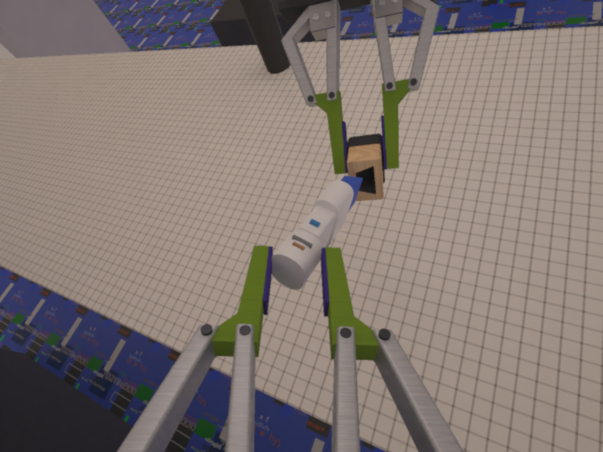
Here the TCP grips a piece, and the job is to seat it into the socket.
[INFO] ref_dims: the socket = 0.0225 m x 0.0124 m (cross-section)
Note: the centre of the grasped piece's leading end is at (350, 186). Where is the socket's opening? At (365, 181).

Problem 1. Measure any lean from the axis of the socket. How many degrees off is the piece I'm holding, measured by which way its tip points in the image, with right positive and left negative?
19.6°

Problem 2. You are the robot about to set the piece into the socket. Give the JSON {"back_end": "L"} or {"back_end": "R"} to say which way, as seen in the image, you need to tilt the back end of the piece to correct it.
{"back_end": "R"}

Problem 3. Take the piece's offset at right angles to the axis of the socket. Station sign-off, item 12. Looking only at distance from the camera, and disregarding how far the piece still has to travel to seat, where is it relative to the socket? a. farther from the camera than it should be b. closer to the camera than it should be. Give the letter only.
b

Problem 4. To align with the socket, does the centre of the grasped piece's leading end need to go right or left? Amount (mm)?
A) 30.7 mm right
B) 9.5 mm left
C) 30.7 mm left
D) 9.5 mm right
D

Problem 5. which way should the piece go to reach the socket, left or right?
right

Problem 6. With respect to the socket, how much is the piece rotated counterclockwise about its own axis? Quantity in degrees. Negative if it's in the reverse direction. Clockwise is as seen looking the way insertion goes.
-21.6

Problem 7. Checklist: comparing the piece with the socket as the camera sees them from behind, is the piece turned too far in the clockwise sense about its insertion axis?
Yes

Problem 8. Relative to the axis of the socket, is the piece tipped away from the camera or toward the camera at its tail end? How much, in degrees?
3.0° away
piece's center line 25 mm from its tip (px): (334, 208)
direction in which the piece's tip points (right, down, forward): [0.50, -0.59, 0.63]
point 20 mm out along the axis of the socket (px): (365, 197)
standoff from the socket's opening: 10.7 mm
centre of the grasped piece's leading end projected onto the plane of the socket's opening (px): (351, 178)
